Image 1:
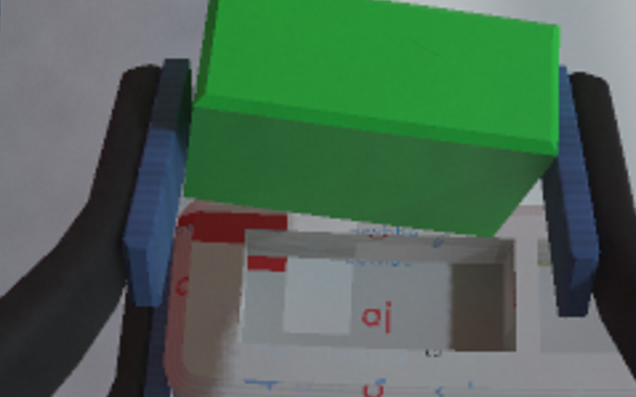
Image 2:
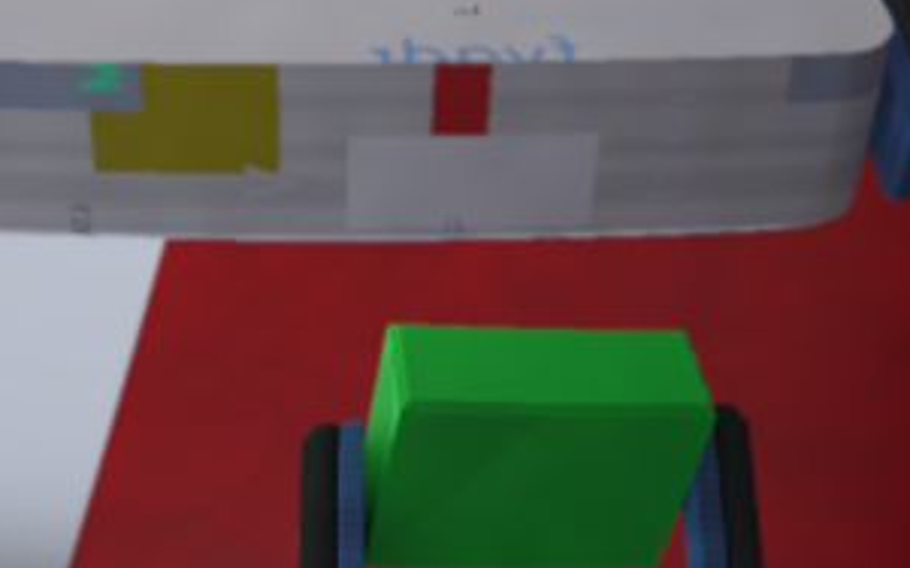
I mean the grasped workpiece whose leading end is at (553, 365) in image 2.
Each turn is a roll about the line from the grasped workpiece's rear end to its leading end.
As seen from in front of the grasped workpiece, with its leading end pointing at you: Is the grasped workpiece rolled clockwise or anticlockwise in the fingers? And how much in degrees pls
3° anticlockwise
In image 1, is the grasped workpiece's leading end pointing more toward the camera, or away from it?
away
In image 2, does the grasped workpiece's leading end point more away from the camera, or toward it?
toward
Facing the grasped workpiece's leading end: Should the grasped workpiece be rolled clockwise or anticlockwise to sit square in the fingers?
clockwise
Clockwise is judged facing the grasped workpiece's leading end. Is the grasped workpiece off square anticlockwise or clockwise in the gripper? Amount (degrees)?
3° anticlockwise
